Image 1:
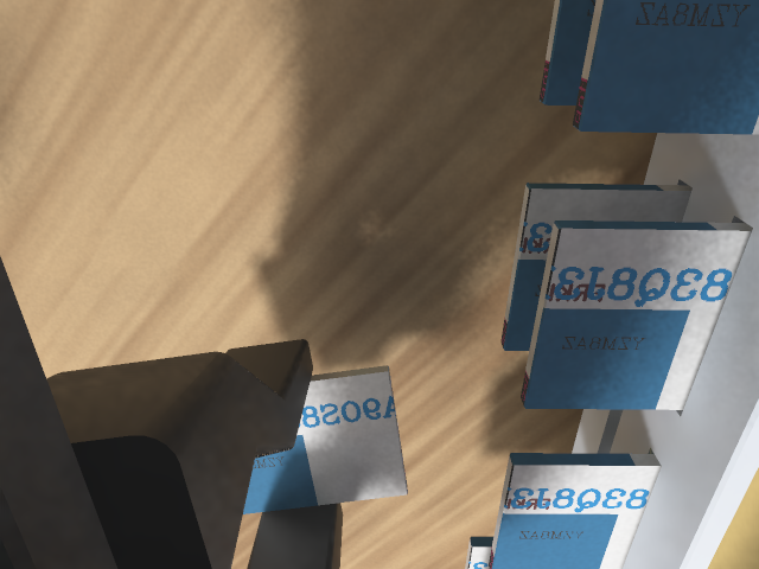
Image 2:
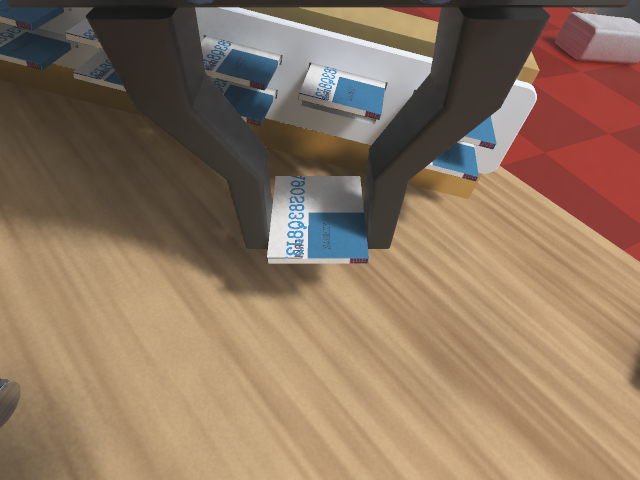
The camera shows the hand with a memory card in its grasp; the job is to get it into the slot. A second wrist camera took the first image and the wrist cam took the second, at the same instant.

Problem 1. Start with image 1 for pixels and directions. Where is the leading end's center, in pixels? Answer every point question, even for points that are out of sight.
(398, 431)
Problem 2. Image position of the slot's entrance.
(602, 456)
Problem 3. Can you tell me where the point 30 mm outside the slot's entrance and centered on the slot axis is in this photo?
(418, 455)
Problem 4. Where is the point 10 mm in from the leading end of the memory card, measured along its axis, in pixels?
(339, 439)
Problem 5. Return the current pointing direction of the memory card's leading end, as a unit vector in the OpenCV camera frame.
[0.99, -0.14, -0.05]
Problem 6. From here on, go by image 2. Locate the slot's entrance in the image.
(339, 110)
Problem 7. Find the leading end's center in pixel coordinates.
(317, 178)
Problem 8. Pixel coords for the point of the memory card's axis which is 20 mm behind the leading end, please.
(317, 226)
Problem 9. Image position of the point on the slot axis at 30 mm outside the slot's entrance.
(325, 161)
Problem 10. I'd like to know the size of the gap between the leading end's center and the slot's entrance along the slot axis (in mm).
33
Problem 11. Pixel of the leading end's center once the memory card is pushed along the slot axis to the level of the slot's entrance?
(333, 120)
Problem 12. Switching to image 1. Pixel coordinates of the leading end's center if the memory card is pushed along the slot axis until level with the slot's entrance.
(594, 433)
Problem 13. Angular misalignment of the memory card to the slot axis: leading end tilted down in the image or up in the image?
Up
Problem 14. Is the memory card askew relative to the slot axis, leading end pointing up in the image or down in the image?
Up
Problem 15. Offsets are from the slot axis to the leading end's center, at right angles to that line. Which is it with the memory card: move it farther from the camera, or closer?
Move it closer to the camera, 2 mm.
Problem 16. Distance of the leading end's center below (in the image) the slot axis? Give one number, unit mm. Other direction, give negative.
-4
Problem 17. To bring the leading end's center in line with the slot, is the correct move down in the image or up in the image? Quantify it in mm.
4 mm down
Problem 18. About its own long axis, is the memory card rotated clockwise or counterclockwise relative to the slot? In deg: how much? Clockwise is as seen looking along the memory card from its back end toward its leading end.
11° counterclockwise
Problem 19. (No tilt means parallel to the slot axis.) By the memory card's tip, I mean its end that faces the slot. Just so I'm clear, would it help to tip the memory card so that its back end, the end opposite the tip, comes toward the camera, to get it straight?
Yes
